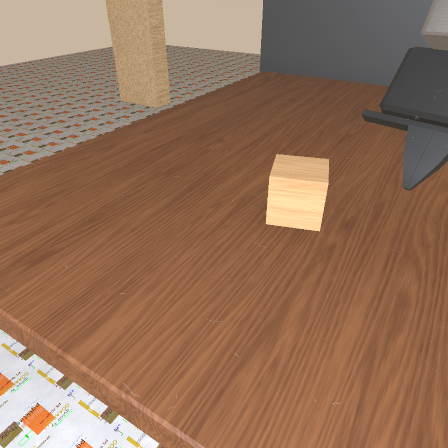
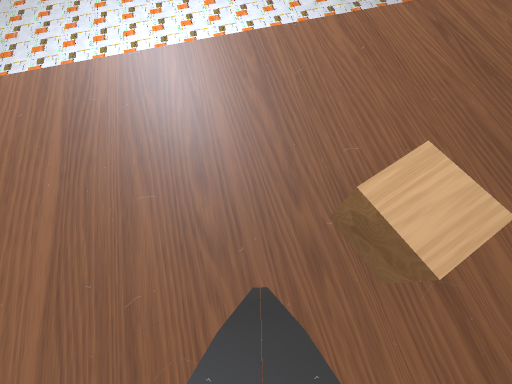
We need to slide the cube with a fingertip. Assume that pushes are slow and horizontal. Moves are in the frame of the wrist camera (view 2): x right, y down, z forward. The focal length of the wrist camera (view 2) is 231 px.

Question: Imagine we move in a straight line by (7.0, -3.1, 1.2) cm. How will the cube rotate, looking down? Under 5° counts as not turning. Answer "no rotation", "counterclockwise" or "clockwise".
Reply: no rotation

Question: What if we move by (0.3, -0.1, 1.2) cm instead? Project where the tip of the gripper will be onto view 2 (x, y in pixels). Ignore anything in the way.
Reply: (265, 277)
